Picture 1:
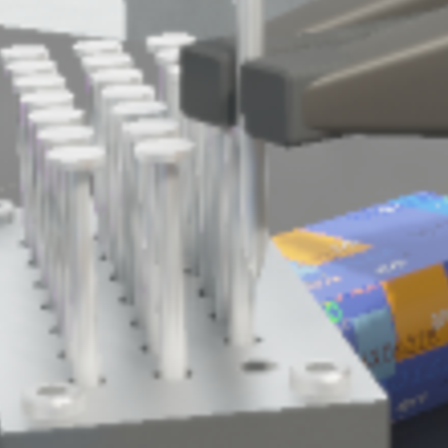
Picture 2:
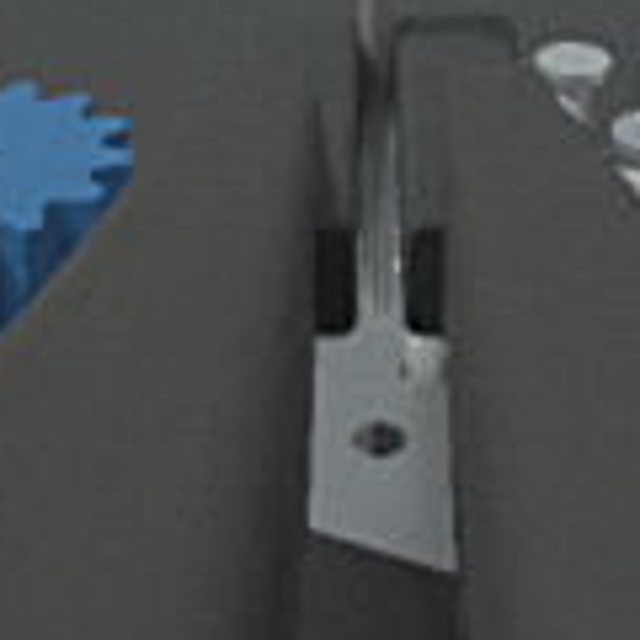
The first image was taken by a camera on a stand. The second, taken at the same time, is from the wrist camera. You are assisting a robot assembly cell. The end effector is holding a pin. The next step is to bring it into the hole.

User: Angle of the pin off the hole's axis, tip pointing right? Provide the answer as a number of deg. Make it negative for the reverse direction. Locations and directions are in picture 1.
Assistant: 0
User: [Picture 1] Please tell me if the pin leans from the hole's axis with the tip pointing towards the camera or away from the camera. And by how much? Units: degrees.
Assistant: 0°
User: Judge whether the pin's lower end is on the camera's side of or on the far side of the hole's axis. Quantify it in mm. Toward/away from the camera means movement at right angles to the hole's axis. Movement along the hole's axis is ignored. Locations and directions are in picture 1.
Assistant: 0.1 mm to the far side
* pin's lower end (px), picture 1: [256, 283]
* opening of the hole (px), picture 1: [258, 366]
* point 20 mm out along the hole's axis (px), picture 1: [253, 176]
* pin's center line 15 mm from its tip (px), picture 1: [252, 138]
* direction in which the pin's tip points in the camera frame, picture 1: [0.06, 0.94, 0.34]
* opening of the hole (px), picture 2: [379, 439]
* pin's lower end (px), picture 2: [380, 329]
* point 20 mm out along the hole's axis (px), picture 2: [378, 188]
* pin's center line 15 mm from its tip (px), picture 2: [379, 138]
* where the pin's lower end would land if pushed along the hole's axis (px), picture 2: [381, 439]
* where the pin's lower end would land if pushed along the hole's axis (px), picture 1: [258, 366]
